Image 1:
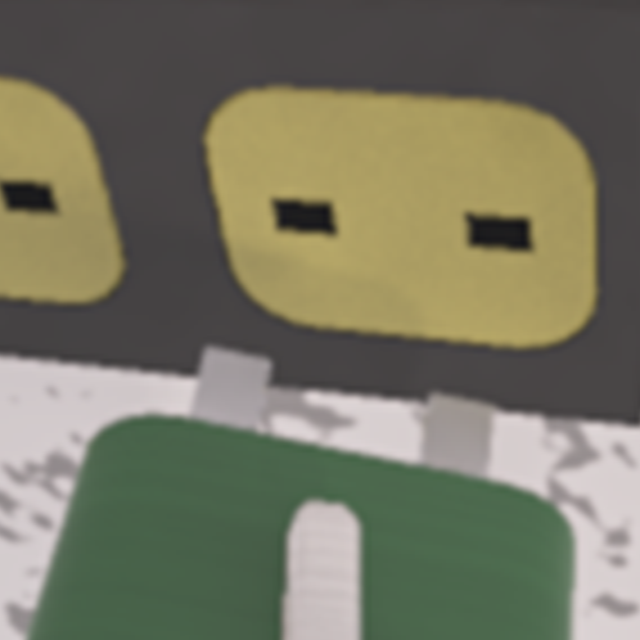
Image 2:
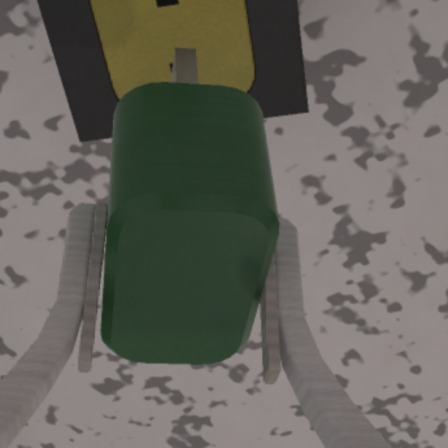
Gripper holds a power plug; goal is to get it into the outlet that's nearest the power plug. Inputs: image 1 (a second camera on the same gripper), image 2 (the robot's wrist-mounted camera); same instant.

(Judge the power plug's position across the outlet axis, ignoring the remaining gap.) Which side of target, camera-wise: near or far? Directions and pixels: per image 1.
Near.
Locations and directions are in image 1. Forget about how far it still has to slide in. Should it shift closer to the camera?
No
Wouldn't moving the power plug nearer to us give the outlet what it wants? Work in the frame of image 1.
No
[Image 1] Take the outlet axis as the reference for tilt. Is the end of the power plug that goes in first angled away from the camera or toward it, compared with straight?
away
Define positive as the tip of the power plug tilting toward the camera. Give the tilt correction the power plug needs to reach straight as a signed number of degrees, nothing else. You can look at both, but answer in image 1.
4
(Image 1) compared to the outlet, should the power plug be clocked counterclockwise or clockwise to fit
counterclockwise
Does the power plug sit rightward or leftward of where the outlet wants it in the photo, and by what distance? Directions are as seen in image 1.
Rightward, 1 mm
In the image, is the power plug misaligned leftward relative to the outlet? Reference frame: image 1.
No
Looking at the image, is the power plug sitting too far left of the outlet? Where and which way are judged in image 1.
No
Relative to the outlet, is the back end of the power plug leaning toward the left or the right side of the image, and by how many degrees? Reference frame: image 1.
Toward the right side, 7 degrees
